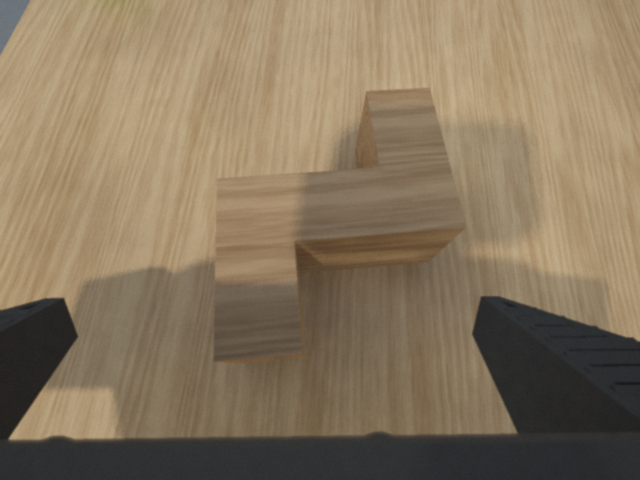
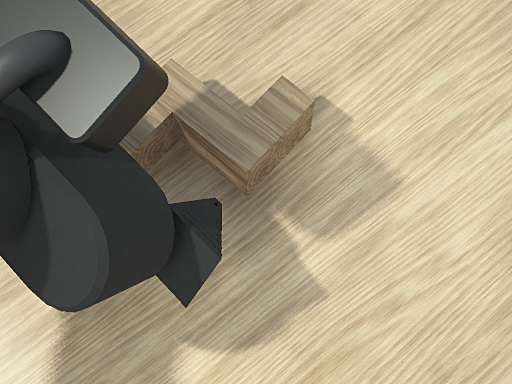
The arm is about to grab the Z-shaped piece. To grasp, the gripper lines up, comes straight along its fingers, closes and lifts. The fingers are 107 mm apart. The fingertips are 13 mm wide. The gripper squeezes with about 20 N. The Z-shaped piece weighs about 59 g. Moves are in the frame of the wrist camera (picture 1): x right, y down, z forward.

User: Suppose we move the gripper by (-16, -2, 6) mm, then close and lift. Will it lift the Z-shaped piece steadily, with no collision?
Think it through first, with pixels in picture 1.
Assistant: Open fingertips: (29, 307) and (410, 305)
Their height above the table: 27 mm
Way in: clear.
The fingers overlap it by 16 mm from their tips.
Width at the pads: 22 mm
Once gripped, the pads press on it head-on.
Weight: about 59 g
Center of mass: (335, 225)
The pads can hold that.
Answer: Yes.
